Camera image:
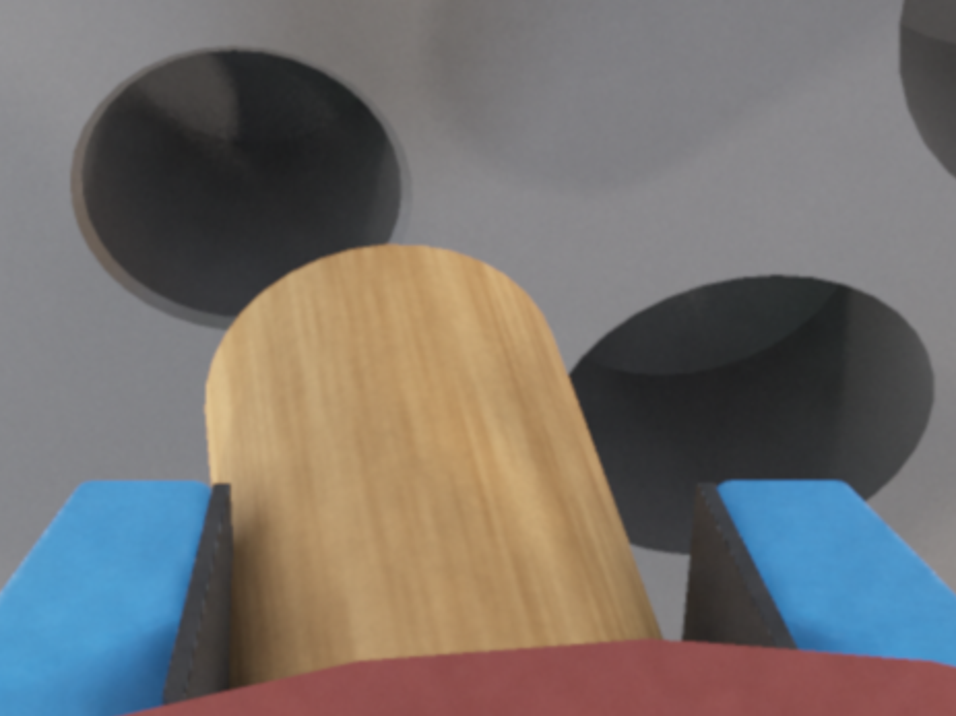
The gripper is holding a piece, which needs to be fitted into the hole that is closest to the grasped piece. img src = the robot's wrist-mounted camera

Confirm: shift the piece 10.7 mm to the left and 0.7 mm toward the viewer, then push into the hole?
Not yet. Tilt the piece's back end 6 deg to the left and 5 deg away from the viewer, pivoting on its leading end. Then make that move, and push it straight in.
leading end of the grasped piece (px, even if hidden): (380, 381)
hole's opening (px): (242, 200)
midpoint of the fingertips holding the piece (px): (459, 644)
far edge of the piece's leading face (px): (376, 493)
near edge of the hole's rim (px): (237, 56)
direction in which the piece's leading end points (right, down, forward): [-0.13, -0.68, 0.72]
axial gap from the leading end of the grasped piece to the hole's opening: 21.1 mm
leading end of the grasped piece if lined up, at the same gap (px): (233, 373)
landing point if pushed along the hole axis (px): (372, 209)
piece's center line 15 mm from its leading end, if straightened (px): (387, 532)
